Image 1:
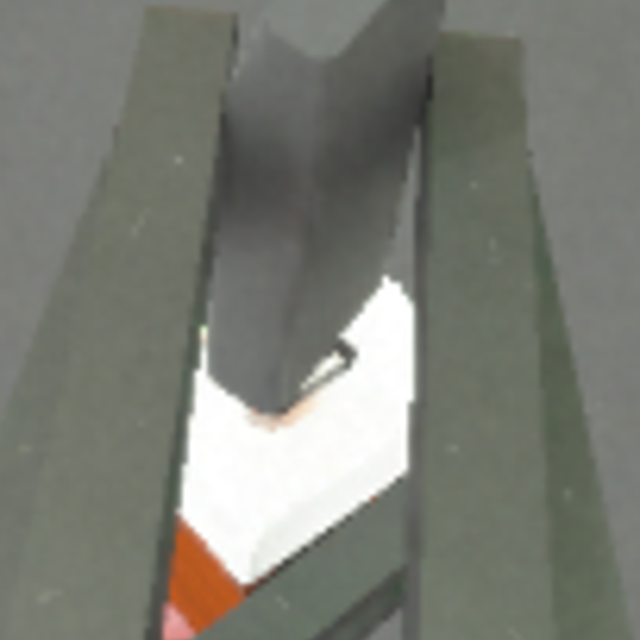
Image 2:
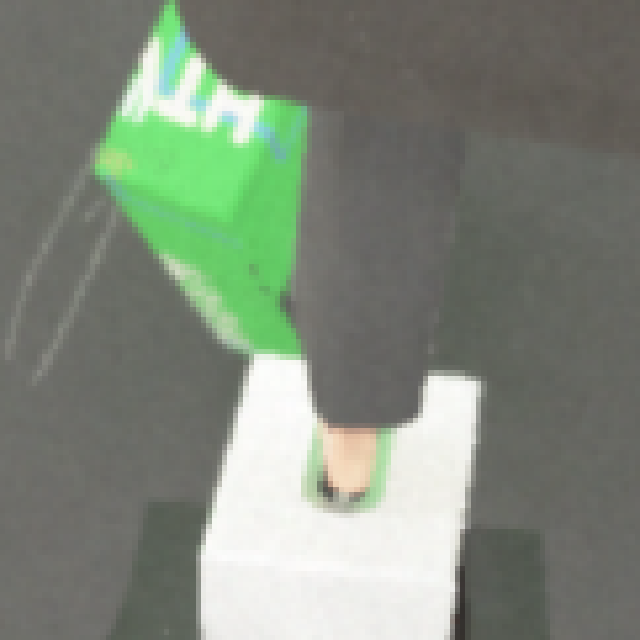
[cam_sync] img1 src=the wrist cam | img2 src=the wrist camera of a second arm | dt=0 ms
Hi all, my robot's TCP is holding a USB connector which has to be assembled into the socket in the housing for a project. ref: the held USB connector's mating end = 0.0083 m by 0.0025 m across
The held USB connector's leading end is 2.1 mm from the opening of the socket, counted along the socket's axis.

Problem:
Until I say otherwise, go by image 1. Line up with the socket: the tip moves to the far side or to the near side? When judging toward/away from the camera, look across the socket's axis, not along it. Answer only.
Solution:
far side

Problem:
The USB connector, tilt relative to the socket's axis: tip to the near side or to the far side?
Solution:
far side

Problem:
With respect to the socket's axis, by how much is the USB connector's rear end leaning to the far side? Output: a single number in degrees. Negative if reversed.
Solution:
-6

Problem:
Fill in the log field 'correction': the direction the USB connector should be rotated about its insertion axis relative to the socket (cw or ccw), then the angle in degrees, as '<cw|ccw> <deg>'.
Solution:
cw 15

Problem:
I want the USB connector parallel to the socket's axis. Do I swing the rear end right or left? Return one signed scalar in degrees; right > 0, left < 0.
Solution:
1

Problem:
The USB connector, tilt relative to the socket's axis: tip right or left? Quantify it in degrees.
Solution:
right, 1°

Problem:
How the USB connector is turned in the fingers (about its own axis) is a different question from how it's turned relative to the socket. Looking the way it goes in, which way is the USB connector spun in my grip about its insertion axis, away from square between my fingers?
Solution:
Clockwise

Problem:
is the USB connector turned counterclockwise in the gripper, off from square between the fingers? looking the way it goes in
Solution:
no
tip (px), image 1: (287, 368)
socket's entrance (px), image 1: (303, 376)
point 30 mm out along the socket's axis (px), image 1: (357, 117)
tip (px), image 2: (342, 445)
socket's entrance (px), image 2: (348, 459)
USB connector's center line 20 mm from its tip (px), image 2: (378, 161)
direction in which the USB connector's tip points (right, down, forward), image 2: [-0.10, 0.65, 0.76]
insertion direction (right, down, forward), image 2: [-0.05, 0.72, 0.69]
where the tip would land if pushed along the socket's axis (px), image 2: (340, 473)
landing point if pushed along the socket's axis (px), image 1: (284, 383)

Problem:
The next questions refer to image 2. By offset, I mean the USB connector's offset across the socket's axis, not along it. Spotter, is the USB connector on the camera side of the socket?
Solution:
Yes

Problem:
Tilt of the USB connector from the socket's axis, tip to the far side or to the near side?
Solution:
far side

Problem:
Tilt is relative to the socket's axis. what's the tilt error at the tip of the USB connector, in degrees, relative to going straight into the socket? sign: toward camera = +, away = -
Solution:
-6°
